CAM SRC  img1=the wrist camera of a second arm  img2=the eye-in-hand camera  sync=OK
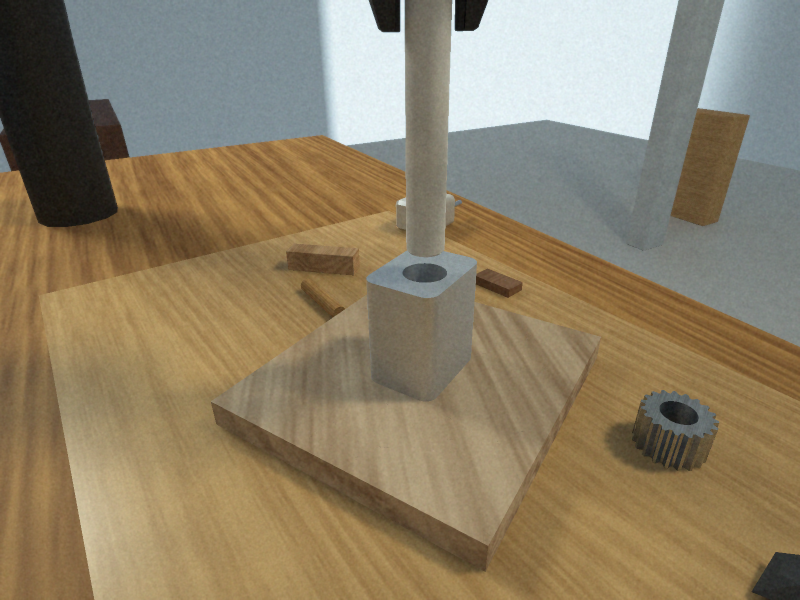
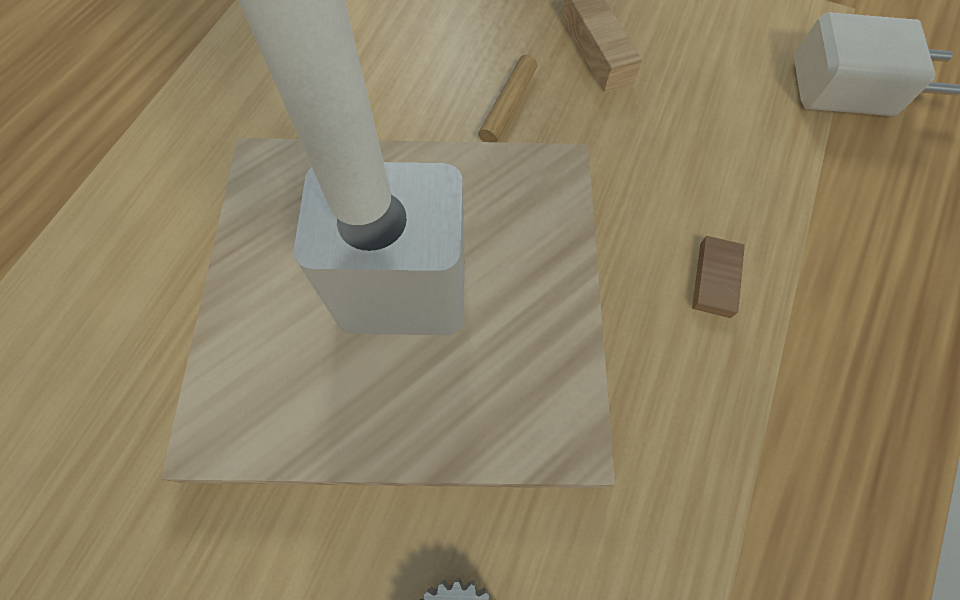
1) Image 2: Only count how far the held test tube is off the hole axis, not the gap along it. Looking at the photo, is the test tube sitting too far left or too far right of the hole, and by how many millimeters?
Too far left, 1.1 mm
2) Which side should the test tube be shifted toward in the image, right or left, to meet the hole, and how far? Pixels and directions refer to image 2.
Right, 1.1 mm
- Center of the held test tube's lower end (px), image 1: (425, 250)
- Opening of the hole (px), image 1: (424, 272)
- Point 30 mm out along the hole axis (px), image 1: (425, 202)
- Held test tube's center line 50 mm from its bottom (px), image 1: (426, 121)
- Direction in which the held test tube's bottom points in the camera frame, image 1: [0.01, 0.88, 0.48]
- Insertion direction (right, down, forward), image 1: [0.01, 0.88, 0.48]
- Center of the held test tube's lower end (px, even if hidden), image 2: (360, 200)
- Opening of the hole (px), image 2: (371, 219)
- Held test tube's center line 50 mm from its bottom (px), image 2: (304, 32)
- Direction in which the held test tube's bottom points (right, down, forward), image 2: [-0.01, 0.39, 0.92]
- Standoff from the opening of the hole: 10.6 mm
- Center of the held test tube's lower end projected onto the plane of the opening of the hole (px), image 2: (368, 222)
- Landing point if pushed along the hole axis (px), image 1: (425, 273)
